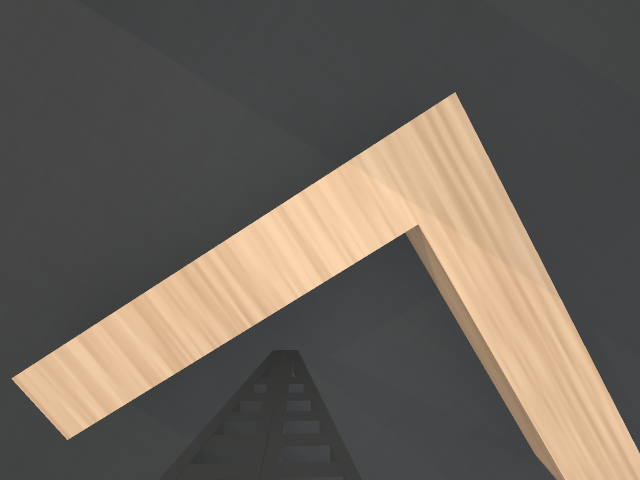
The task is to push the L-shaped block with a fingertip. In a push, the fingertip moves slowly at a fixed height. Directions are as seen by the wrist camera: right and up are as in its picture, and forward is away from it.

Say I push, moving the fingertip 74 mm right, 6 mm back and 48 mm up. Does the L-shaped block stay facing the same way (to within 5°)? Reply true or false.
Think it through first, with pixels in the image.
The push goes from [285, 355] to [514, 213].
In the image, it goes mostly right.
The center of mass is at [372, 303].
The push's line passes through the center of mass.
Pushing right, through the center of mass, slides it with almost no turn.
Answer: true
